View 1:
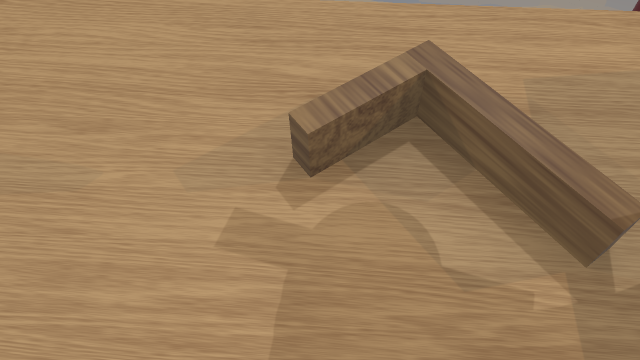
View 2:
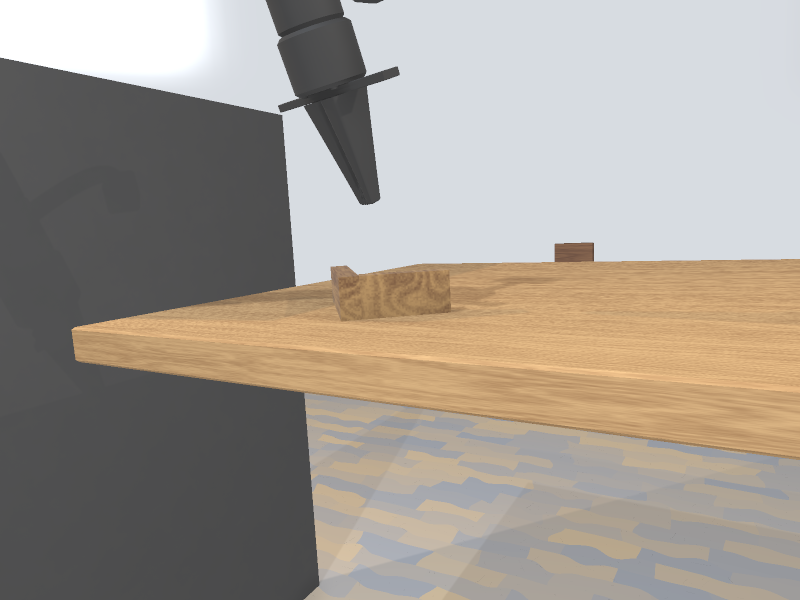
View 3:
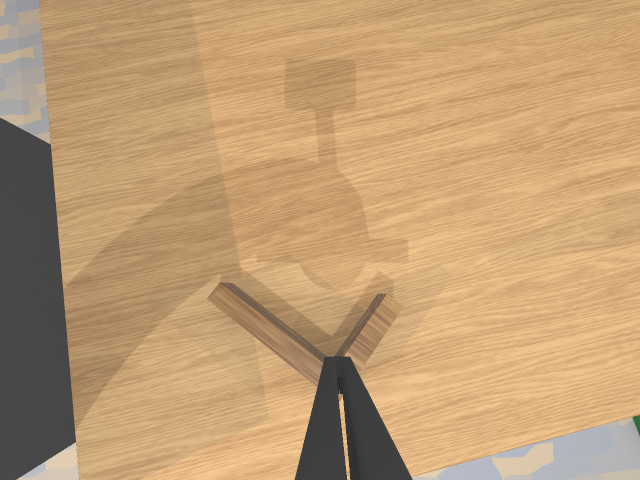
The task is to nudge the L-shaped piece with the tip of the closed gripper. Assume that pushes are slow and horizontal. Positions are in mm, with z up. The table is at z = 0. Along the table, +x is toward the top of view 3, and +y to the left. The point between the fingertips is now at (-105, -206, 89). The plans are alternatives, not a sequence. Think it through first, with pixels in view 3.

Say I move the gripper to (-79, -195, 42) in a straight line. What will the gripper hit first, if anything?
Path of the gripper's tip: (337, 363) to (318, 310)
Height above the table: 89 mm to 42 mm
Nothing is in the way.
Answer: Nothing

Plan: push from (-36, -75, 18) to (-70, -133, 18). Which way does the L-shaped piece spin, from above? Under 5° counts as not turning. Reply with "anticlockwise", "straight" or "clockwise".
Center of mass: (310, 336)
Path: (177, 256) to (243, 296)
Looking along the push, its line passes 1 mm right of the center of mass.
That leaves almost no lever to turn it.
Answer: straight

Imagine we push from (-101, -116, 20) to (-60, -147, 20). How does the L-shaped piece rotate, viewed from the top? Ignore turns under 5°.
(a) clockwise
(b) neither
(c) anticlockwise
Center of mass: (310, 336)
Path: (220, 336) to (260, 285)
Looking along the push, its line passes 58 mm left of the center of mass.
Pushing on the left turns it clockwise.
Answer: a

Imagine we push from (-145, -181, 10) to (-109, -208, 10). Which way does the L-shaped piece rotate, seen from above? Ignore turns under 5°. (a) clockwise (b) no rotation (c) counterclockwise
Center of mass: (310, 336)
Path: (300, 390) to (333, 343)
Looking along the push, its line passes 20 mm right of the center of mass.
Pushing on the right turns it counterclockwise.
Answer: c

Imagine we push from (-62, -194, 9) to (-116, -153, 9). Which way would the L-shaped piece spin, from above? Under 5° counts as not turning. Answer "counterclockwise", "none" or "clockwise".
Center of mass: (310, 336)
Path: (316, 287) to (268, 353)
Looking along the push, its line passes 20 mm right of the center of mass.
Pushing on the right turns it counterclockwise.
Answer: counterclockwise
